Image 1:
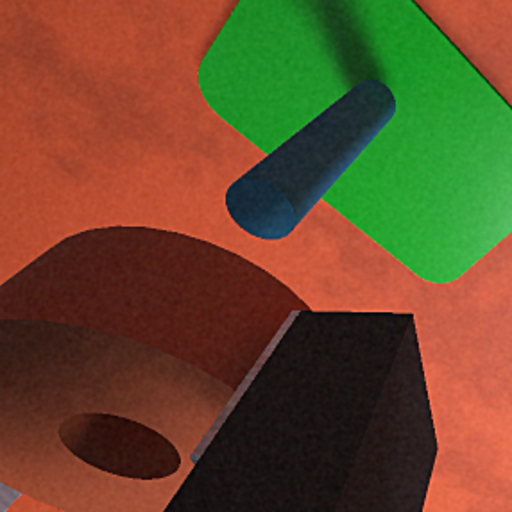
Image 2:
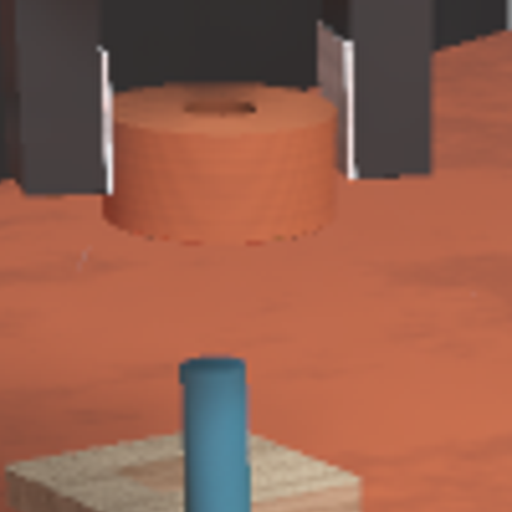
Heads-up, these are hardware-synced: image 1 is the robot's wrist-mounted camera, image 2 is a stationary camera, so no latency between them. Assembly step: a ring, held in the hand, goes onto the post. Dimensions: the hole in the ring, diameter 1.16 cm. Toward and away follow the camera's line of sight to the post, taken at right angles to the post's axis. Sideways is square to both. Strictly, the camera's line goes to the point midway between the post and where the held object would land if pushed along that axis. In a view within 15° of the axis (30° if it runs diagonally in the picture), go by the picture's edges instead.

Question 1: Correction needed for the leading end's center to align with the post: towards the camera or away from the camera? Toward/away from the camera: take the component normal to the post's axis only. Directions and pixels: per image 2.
Away
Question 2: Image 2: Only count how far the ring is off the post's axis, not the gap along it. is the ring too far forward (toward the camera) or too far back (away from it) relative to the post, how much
too far forward, 7.4 mm
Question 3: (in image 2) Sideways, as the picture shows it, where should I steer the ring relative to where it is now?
Further left
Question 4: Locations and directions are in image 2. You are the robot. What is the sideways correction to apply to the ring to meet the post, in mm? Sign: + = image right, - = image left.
-1.8 mm
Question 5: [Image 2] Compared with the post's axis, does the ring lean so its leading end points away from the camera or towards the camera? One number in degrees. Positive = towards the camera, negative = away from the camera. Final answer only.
-3
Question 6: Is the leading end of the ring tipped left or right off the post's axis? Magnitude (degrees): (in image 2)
2° left
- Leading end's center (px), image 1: (197, 346)
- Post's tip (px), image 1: (260, 210)
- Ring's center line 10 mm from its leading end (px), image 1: (155, 402)
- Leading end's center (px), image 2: (219, 214)
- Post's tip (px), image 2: (213, 363)
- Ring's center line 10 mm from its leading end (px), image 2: (219, 151)
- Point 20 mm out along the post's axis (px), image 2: (208, 240)
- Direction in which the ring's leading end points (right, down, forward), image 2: [-0.03, 0.93, 0.35]
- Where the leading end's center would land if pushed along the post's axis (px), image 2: (225, 375)
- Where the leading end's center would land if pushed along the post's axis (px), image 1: (279, 252)
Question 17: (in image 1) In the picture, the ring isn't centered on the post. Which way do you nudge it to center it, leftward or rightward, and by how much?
Leftward, 6.2 mm
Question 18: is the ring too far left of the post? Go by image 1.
no
